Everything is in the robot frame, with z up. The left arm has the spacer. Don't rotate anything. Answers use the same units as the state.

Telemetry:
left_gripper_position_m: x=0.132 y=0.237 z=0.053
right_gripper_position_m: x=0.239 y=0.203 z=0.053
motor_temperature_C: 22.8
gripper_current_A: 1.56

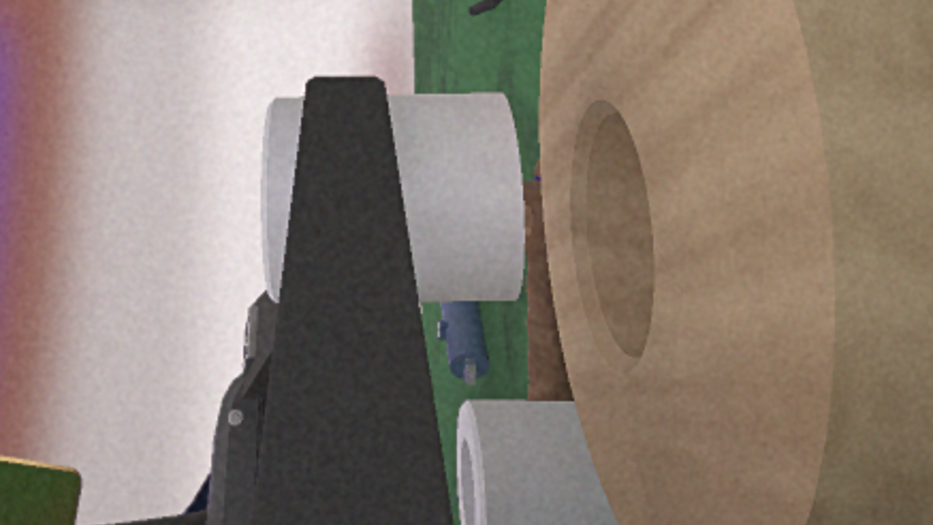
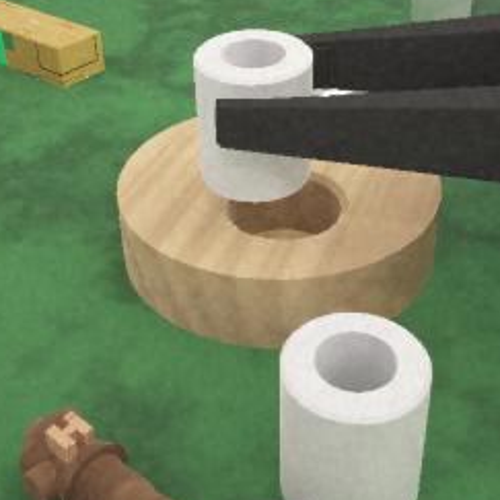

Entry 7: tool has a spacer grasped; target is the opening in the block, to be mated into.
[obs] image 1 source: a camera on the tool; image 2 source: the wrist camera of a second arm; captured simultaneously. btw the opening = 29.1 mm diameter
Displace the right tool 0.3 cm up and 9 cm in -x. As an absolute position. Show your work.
Now at x=0.239 y=0.203 z=0.053
Move by x=-0.090 y=0.000 z=0.003
x: 0.239 - 0.090 = 0.149
y: 0.203 + 0.000 = 0.203
z: 0.053 + 0.003 = 0.056
So: x=0.149 y=0.203 z=0.056

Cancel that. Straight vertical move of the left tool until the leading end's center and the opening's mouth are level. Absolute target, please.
x=0.132 y=0.237 z=0.042
